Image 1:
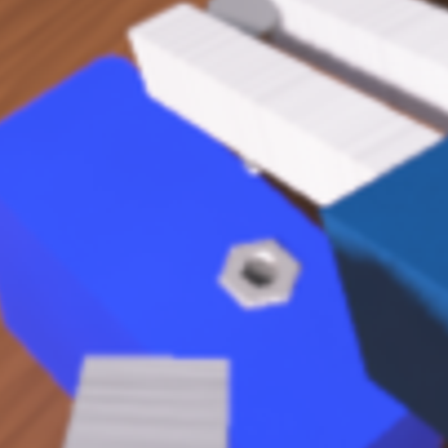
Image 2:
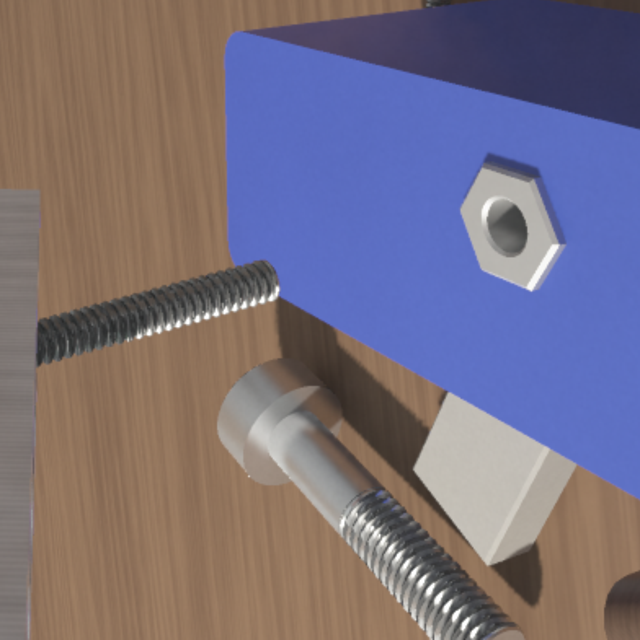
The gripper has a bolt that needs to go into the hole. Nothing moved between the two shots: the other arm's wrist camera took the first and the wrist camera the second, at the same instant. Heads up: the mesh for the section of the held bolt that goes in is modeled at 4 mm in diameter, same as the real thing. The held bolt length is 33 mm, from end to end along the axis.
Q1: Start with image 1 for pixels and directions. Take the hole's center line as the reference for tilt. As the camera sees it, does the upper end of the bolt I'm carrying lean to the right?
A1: No
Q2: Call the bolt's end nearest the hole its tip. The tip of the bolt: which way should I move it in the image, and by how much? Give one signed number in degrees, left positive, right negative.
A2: 3°
